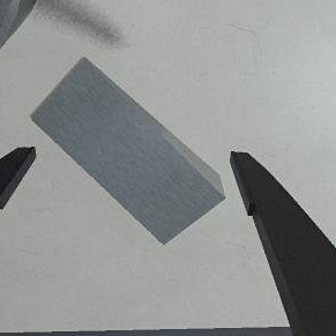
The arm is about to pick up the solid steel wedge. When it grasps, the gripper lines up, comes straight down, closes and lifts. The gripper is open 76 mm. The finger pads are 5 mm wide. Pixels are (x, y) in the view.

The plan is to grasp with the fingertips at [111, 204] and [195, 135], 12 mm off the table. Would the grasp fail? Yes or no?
No
